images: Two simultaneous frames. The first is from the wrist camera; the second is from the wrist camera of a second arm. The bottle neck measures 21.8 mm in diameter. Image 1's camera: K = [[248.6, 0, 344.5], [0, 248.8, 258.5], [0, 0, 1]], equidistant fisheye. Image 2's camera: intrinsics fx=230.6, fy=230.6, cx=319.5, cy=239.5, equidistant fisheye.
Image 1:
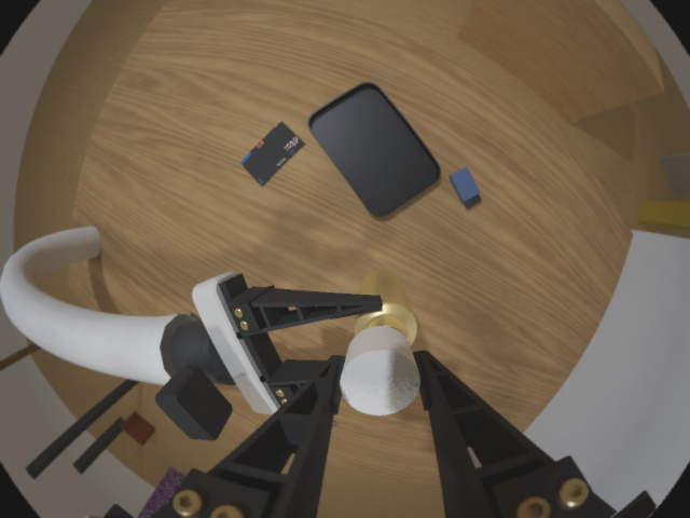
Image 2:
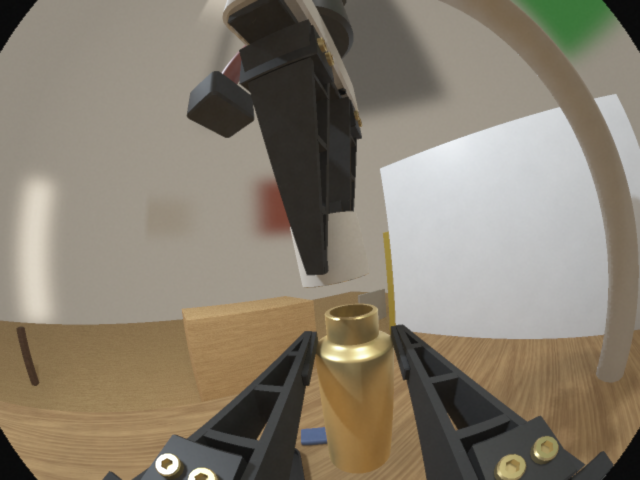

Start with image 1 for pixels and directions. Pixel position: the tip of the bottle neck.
x=387, y=346
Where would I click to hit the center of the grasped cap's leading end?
x=379, y=355
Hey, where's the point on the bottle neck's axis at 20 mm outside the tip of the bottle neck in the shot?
x=389, y=370
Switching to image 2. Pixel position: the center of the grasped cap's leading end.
x=336, y=279
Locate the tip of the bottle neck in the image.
x=351, y=310
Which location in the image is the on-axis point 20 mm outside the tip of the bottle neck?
x=346, y=262
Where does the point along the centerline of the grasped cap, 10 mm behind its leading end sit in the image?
x=330, y=254
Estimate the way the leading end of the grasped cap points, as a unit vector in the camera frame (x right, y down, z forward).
[0.21, 0.97, -0.07]
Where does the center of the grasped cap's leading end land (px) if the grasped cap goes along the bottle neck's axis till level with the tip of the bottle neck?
x=339, y=313
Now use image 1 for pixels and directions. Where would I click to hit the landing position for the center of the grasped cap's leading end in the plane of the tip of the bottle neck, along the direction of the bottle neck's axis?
x=378, y=339
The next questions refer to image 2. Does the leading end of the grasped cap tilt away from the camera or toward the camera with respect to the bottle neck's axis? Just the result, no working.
toward
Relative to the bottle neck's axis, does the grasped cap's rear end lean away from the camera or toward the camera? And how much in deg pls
2° away
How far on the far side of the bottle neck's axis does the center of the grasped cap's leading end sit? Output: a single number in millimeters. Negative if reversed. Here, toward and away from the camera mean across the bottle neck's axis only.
-3
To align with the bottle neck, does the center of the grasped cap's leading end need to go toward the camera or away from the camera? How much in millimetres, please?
3 mm away
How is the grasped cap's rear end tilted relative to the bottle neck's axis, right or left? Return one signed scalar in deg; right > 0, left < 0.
-6
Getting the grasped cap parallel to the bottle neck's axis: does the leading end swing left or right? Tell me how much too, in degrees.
6° left
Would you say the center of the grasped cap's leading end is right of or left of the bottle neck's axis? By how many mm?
5 mm left
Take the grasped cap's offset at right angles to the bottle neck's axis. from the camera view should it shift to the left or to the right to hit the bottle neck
to the right
